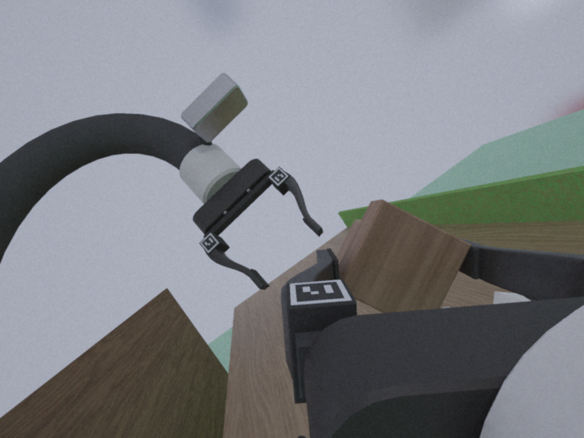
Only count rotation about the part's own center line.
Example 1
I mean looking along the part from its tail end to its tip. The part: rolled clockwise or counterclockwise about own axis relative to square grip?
clockwise
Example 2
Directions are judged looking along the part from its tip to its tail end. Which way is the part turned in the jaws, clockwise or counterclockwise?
counterclockwise
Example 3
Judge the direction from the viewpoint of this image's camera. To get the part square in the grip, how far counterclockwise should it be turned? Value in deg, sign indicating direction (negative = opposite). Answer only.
31
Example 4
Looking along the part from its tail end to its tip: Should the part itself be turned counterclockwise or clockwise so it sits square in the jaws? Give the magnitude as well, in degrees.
31° counterclockwise
